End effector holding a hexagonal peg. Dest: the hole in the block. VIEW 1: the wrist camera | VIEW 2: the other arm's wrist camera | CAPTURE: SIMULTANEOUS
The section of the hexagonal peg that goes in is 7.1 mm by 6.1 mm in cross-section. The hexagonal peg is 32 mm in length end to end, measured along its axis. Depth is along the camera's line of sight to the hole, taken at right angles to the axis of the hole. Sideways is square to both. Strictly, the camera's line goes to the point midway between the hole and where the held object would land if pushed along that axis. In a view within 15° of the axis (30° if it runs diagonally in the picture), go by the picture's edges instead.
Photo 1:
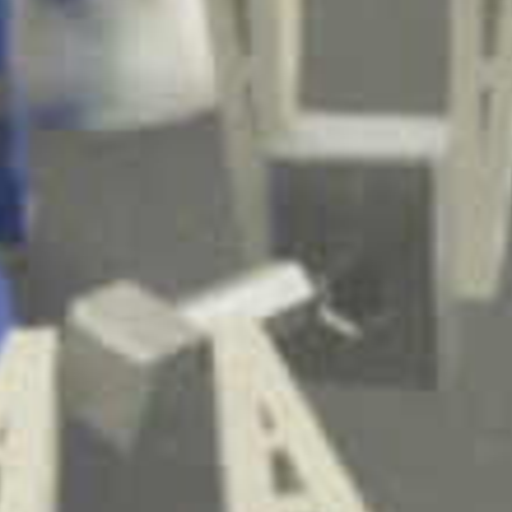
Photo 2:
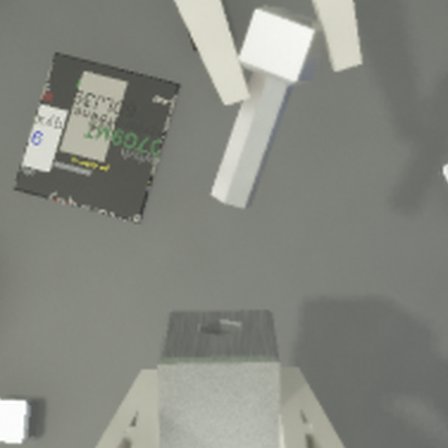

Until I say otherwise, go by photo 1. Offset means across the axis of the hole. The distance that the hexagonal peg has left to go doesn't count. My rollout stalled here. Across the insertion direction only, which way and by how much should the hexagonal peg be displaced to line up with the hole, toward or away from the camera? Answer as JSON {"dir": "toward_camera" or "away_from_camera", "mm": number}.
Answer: {"dir": "away_from_camera", "mm": 7}

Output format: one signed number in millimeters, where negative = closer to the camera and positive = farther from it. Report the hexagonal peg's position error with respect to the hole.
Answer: -7

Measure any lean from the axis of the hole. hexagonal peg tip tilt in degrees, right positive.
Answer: 18.8

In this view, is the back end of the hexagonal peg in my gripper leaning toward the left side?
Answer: Yes

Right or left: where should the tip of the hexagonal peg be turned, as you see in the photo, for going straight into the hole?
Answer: left

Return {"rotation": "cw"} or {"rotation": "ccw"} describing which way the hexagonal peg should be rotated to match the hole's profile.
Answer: {"rotation": "ccw"}

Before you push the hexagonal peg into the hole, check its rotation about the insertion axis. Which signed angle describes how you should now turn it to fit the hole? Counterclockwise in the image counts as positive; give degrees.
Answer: +20.3°

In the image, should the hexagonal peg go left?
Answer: No

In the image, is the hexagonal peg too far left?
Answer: Yes
